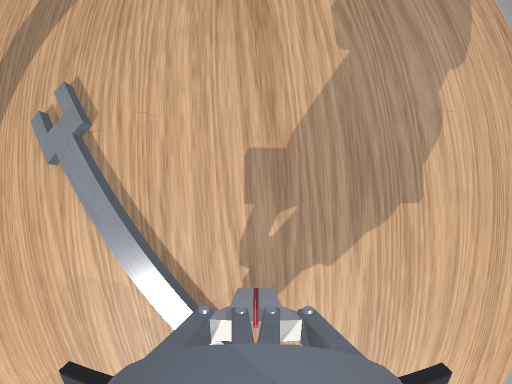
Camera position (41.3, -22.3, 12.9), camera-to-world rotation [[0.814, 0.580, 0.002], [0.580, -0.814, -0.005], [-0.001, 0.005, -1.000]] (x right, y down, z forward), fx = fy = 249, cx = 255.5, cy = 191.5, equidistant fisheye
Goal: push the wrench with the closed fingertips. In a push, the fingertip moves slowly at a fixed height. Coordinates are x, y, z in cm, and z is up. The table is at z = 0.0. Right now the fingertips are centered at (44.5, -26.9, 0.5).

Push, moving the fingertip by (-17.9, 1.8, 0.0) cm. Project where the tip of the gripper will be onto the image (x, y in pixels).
(57, 99)

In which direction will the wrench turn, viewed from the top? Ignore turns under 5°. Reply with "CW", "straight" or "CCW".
CCW

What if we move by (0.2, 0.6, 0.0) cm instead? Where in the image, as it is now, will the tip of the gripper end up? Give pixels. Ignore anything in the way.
(265, 289)

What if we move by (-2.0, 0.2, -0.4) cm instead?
(227, 271)
